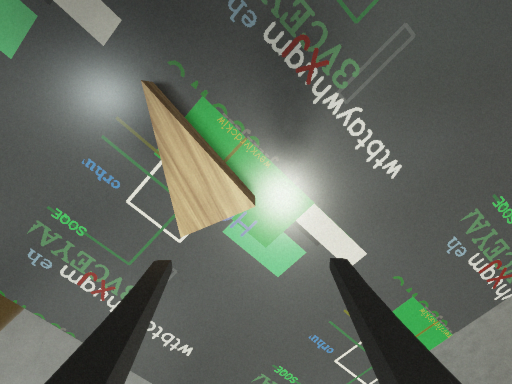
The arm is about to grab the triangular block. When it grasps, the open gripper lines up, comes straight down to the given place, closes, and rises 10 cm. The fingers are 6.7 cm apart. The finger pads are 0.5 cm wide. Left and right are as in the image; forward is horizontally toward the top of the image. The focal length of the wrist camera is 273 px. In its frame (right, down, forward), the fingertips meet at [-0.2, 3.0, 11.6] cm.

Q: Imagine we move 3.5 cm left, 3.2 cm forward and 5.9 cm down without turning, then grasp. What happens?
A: A finger catches its edge, and pushes it aside.
